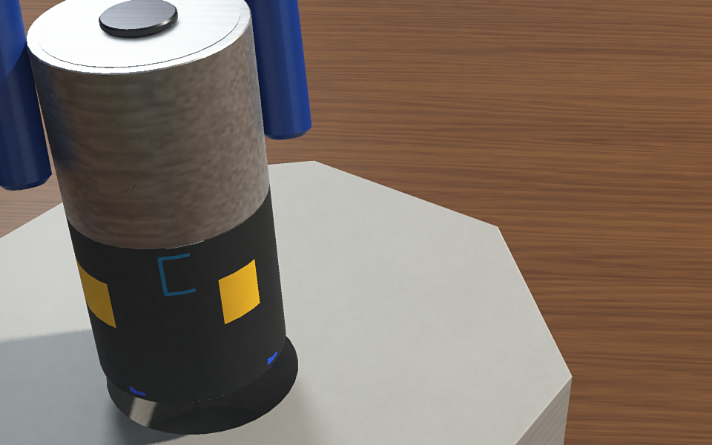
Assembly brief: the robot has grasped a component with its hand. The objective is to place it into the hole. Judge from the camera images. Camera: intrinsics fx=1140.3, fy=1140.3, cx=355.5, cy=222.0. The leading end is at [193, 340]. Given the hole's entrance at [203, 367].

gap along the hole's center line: 7.1 mm
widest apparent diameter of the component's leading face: 188 px
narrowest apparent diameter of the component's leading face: 117 px
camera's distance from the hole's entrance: 21.0 cm
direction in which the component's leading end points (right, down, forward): [0.05, 0.83, 0.56]

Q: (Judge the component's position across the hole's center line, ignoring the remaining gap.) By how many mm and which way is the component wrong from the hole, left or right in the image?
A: 1.2 mm left

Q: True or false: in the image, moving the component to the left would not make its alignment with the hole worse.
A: False
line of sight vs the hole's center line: 50°
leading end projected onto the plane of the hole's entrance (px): [196, 371]
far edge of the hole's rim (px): [196, 310]

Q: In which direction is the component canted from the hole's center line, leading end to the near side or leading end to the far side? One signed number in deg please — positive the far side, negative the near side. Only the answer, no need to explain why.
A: 0
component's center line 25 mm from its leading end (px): [173, 224]
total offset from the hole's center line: 1.5 mm
